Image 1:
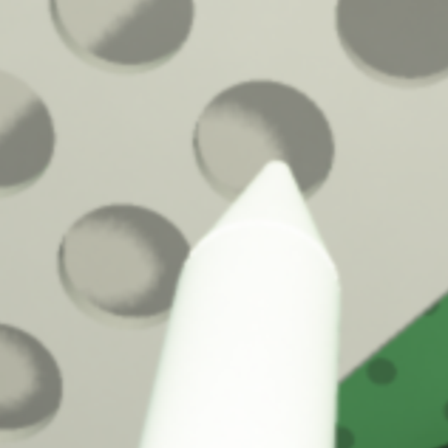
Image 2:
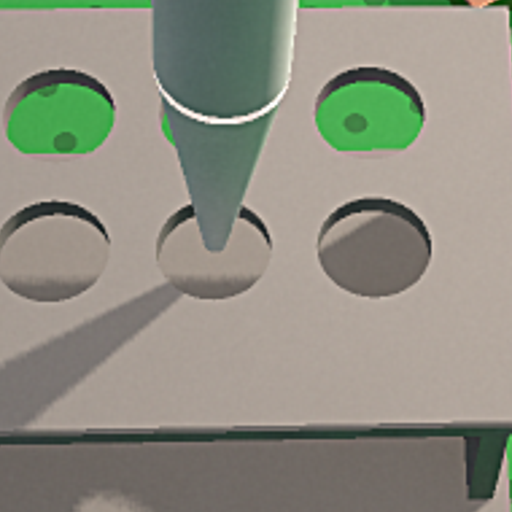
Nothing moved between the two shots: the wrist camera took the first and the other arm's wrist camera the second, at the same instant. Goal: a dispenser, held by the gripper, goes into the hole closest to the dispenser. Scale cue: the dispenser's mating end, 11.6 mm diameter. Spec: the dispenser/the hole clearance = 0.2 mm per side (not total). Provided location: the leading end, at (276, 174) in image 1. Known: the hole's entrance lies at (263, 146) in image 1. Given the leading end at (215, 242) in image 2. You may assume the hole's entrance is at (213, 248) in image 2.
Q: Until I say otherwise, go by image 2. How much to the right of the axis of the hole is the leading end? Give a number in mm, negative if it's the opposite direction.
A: 0.2

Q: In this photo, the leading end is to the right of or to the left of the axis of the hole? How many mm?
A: 0.2 mm right

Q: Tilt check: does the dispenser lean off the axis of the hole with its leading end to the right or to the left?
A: Left

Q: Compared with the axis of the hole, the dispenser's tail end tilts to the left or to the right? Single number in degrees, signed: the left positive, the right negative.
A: -5

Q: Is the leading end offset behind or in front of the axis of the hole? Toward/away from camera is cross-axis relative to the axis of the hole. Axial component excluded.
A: In front

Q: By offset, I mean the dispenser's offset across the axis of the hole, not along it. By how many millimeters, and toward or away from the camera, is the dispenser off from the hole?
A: 1.7 mm toward the camera.
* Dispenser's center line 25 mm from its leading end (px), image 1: (262, 274)
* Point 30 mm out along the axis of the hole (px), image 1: (223, 284)
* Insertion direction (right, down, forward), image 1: [0.00, -0.41, 0.91]
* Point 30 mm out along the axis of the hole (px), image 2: (193, 80)
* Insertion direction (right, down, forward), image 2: [-0.04, 0.41, 0.91]
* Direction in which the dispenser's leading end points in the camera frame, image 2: [-0.12, 0.42, 0.90]
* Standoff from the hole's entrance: 4.2 mm
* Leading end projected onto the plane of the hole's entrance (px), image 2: (217, 263)
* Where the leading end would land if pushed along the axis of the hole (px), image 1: (281, 157)

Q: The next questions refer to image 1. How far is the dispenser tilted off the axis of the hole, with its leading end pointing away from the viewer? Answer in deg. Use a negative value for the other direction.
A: 4

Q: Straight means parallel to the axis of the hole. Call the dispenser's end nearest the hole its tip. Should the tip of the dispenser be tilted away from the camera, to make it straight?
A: No

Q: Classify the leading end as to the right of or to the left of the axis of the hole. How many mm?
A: 1.7 mm right

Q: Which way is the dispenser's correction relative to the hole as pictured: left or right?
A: Left
